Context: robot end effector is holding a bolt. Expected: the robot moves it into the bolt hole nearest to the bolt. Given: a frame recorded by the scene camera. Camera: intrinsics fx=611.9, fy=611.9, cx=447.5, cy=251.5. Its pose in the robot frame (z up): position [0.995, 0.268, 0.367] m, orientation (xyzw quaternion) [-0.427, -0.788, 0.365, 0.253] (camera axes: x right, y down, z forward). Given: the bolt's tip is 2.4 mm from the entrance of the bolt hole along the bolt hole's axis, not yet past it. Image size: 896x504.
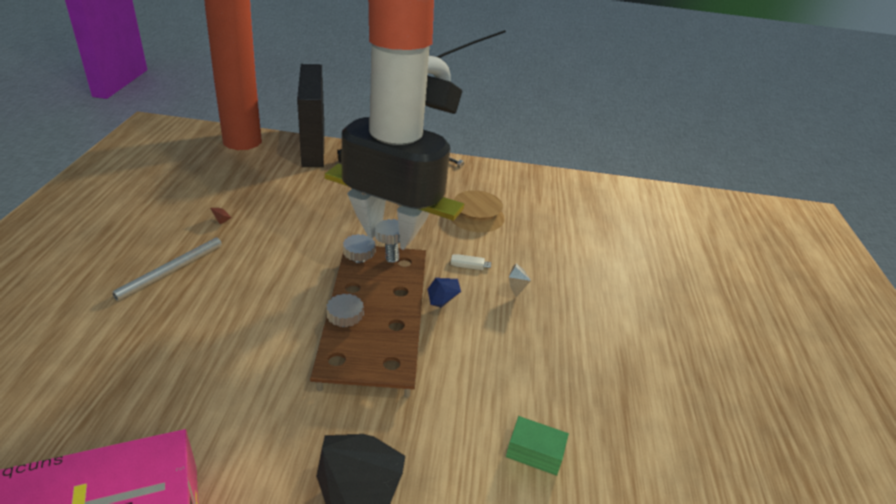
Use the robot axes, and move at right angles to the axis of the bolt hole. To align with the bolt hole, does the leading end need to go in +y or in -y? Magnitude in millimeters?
+y, 10 mm
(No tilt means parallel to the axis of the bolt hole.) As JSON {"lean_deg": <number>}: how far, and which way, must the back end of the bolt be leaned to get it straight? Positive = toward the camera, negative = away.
{"lean_deg": 5}
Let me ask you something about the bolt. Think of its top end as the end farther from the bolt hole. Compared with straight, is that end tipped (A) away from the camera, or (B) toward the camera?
A
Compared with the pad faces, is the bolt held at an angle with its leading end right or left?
right
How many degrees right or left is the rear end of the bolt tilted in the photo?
4° left.
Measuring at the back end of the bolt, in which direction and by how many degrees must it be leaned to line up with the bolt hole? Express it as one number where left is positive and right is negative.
-4°
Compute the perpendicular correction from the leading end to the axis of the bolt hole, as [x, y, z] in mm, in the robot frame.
[-6.0, 9.6, 0.0]
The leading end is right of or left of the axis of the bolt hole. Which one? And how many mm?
left, 11 mm
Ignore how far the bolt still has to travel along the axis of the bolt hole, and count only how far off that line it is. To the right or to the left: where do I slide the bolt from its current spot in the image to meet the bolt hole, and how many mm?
To the right, 11 mm
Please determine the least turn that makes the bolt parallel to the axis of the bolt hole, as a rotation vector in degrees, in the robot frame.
[-6, 2, 0]
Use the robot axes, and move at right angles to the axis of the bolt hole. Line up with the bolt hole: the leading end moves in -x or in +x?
-x
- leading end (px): [392, 259]
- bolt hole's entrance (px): [404, 261]
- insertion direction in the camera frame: [-0.09, 0.79, 0.61]
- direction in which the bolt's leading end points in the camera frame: [-0.02, 0.84, 0.54]
